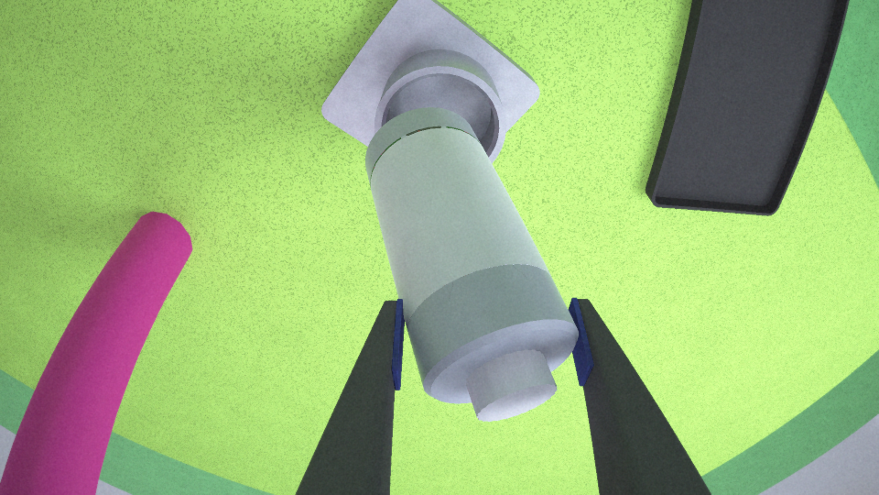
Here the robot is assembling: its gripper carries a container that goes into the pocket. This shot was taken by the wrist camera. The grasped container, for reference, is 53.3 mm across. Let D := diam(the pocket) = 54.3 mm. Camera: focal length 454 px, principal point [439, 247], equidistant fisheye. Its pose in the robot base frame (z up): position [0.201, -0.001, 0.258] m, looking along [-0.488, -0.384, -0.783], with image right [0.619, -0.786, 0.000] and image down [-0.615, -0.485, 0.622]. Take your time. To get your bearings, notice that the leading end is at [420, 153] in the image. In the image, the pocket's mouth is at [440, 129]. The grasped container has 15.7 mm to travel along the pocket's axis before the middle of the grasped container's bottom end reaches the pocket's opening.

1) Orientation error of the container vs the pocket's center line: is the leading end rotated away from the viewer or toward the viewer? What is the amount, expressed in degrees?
11° toward

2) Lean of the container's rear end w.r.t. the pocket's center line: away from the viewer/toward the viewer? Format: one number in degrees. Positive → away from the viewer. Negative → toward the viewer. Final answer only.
+11

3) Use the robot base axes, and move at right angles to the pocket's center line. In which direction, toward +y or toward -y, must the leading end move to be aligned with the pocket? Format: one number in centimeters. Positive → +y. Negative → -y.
-0.39

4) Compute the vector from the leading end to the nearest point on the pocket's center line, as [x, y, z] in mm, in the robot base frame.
[9.8, -3.9, 0.0]

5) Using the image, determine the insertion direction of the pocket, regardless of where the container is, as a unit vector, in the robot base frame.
[0.00, 0.00, -1.00]

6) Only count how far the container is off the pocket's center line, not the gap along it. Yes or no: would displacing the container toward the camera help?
Yes

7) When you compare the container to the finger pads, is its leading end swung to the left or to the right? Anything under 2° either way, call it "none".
left

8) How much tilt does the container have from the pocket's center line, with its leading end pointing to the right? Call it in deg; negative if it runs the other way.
-16
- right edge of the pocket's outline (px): [494, 132]
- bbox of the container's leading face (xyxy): [368, 109, 470, 192]
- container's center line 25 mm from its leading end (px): [434, 188]
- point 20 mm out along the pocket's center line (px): [440, 147]
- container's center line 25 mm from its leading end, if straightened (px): [418, 179]
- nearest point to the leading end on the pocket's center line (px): [440, 143]
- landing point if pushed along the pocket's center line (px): [421, 139]
